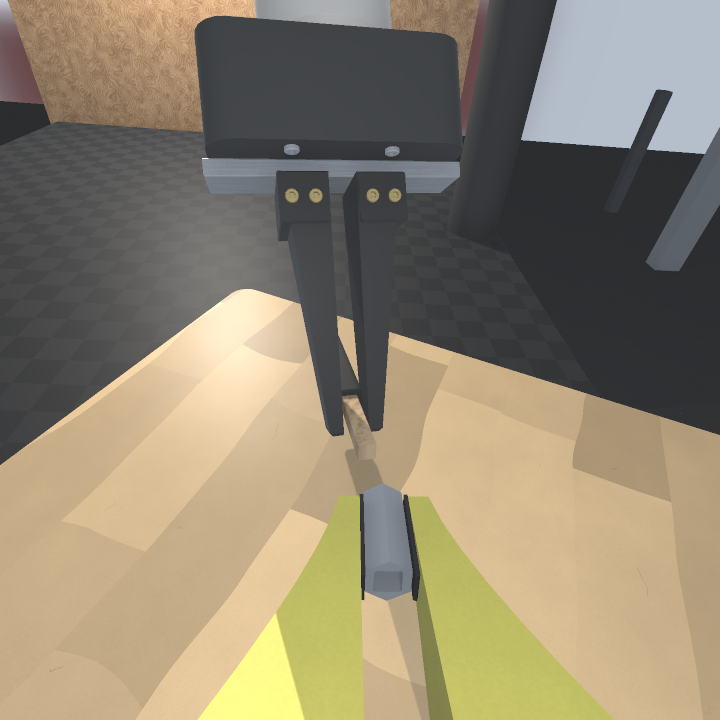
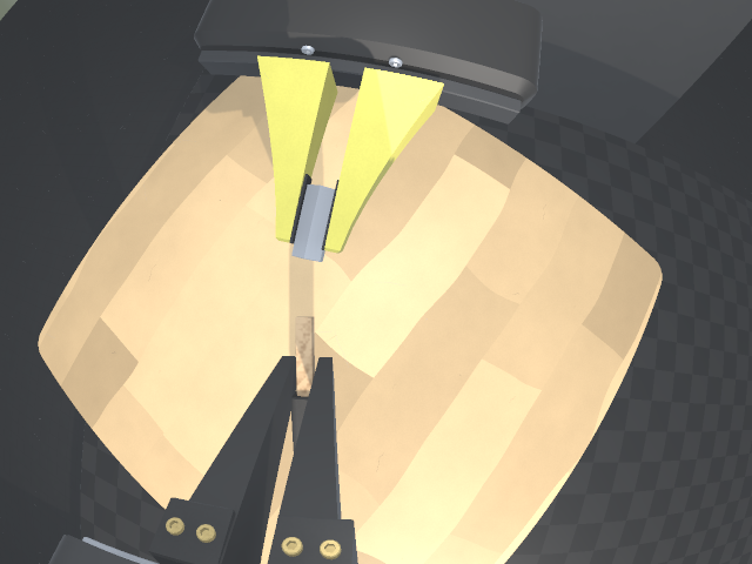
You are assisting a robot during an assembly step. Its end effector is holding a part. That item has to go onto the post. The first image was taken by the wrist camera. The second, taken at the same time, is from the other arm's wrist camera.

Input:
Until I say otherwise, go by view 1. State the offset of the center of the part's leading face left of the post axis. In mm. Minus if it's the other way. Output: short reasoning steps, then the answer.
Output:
Leading end at (381, 500), post at (367, 452)
Gap along the axis ≈ 22.2 mm
Pushed straight on, it lands at (364, 450)
Its miss has a component of 2.3 px left
Scale that way ≈ 2.95 px/mm
Offset = 2.3 / 2.95 = 0.8 mm
Answer: 0.8
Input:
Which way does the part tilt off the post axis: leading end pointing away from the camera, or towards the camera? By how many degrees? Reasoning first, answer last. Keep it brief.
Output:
If it were straight, the part would be seen about 49° from end-on
It's seen about 41° from end-on
Its back end leans 49 - 41 = 8° towards the camera, so its leading end points away from the camera
Answer: Away, 8°
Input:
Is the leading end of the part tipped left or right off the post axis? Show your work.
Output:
Leading end at (381, 500)
20 mm back along its center line: (386, 555)
If it were straight, that would be at (402, 559)
The difference has a component of 14.1 px left
At about 3.96 px/mm, that's 14.1 / 3.96 = 3.6 mm
Its back end leans asin(3.6 / 20) = 10° that way, so its leading end points right
Answer: Right
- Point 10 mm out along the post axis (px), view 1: (374, 472)
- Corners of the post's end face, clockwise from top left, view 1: (358, 446), (376, 443), (375, 458), (357, 460)
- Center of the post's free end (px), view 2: (304, 316)
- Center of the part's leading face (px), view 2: (307, 258)
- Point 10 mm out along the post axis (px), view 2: (304, 290)
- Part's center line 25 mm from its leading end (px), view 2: (321, 195)
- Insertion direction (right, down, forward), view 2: [0.00, 1.00, -0.03]
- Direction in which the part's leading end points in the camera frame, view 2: [-0.22, 0.97, 0.07]
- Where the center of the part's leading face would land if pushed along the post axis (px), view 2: (307, 317)
